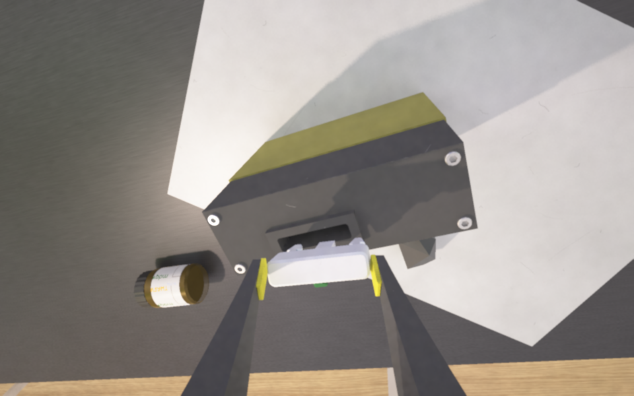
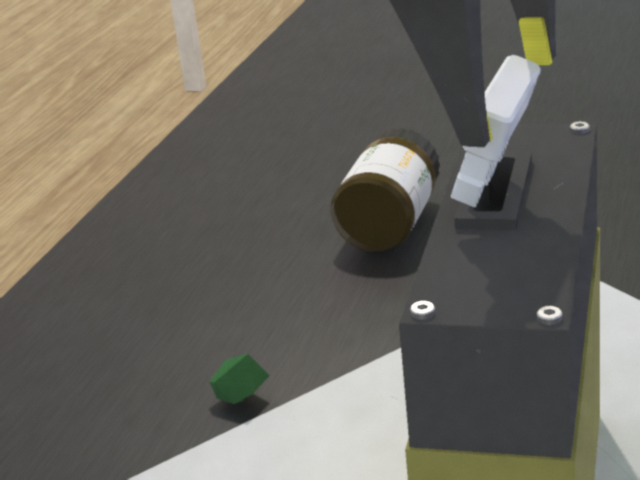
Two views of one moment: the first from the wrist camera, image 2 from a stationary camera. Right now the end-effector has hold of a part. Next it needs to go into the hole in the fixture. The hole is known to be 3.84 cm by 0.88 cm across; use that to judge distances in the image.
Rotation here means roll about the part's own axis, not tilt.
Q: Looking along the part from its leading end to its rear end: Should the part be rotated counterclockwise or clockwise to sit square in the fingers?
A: counterclockwise

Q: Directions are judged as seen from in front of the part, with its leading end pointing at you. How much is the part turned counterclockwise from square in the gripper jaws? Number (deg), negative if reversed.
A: -7.0

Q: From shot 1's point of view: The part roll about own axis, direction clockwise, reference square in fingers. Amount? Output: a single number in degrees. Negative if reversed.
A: -7.0

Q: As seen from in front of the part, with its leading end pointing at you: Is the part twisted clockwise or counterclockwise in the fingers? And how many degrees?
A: 7.0° clockwise
